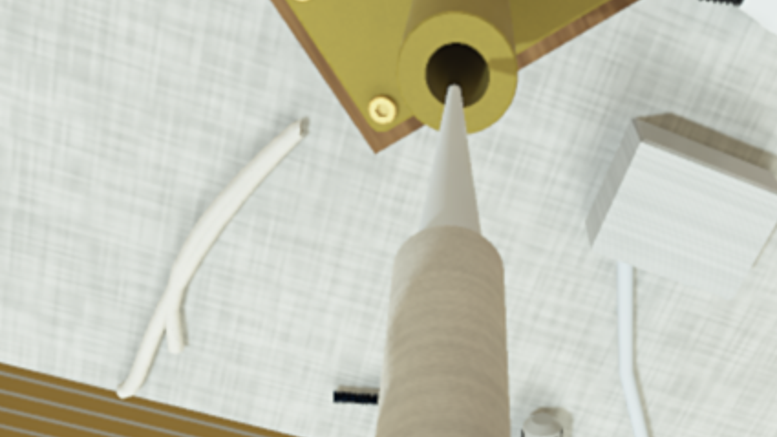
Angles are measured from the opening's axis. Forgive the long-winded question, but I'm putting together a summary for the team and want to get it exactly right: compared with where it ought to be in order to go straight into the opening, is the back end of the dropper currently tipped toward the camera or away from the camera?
Away
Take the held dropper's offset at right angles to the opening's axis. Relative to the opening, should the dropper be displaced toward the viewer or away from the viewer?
Away from the viewer
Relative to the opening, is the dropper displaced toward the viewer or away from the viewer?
Toward the viewer
